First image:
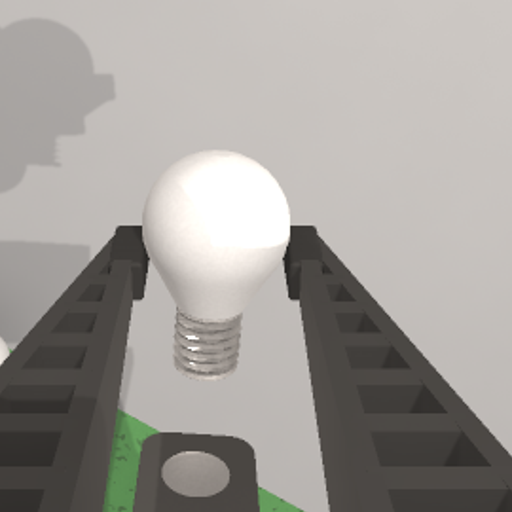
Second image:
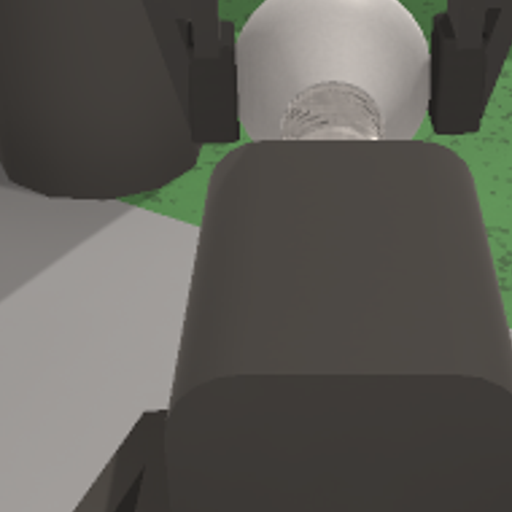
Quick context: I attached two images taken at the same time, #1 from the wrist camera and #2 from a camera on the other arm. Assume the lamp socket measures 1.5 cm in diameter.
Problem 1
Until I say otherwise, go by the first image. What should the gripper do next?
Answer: It's lined up and straight, so push it straight in.
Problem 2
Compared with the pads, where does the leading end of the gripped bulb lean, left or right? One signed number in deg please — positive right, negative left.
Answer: -4.2
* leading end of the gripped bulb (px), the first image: (205, 364)
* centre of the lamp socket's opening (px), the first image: (195, 473)
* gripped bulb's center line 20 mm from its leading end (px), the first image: (211, 277)
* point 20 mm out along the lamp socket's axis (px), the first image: (202, 393)
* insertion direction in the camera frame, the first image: [-0.08, 0.96, 0.27]
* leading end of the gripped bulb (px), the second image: (334, 178)
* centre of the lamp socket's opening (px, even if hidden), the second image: (336, 299)
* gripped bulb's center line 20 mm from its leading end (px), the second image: (332, 110)
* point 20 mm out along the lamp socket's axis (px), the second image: (334, 204)
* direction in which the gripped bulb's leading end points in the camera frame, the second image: [0.01, 0.52, -0.86]
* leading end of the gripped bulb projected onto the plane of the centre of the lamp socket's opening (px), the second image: (336, 301)
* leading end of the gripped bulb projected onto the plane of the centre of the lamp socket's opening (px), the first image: (195, 472)
